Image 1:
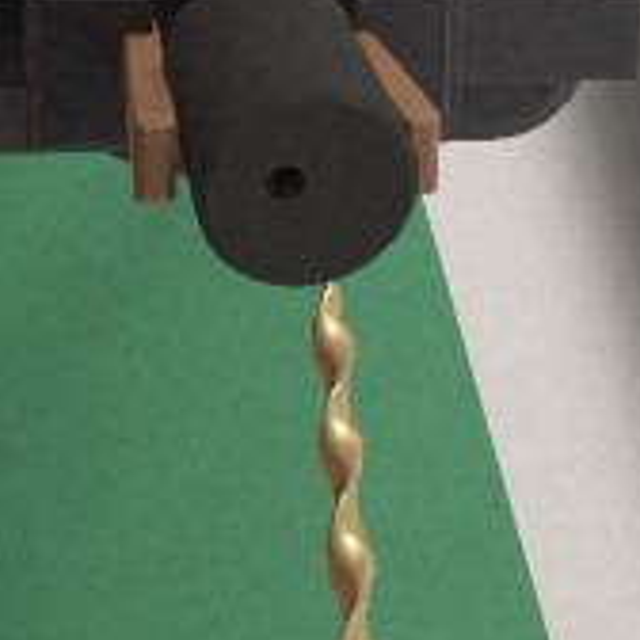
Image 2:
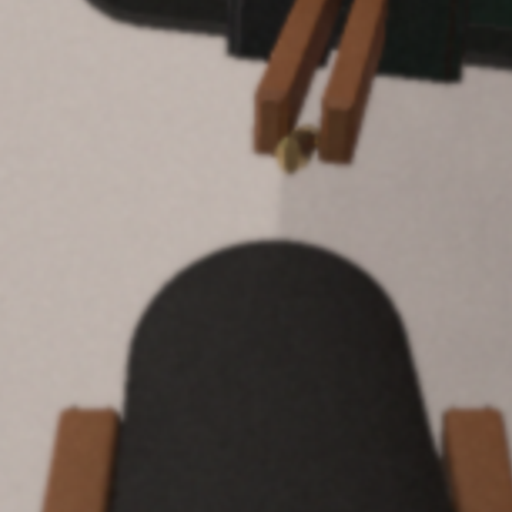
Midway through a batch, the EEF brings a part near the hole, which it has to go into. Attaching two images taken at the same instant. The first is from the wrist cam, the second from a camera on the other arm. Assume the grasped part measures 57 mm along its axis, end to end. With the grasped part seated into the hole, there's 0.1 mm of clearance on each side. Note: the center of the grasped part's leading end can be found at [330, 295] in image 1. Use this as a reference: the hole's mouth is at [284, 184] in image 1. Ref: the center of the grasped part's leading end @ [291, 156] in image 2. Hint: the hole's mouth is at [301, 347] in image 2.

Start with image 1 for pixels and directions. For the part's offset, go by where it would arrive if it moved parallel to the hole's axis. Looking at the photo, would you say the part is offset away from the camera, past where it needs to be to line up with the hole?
No
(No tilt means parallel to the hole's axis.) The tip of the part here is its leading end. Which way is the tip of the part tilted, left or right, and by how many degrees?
Right, 13 degrees
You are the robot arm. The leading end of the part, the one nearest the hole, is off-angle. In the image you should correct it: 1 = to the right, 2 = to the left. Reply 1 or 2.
2
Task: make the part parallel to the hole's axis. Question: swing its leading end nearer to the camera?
no
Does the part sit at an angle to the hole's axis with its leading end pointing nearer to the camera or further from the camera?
nearer
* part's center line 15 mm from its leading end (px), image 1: [342, 454]
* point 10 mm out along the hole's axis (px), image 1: [302, 234]
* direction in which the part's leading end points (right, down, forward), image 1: [-0.09, -0.73, 0.67]
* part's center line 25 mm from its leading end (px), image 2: [300, 146]
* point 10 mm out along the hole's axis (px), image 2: [293, 283]
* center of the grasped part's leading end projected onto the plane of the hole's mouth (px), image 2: [313, 301]
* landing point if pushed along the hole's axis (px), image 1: [277, 148]
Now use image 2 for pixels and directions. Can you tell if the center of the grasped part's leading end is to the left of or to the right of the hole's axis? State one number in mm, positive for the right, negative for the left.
1
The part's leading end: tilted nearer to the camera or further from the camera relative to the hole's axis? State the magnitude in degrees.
24° nearer
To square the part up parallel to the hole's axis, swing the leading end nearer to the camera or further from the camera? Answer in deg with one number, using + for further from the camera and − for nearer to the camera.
24
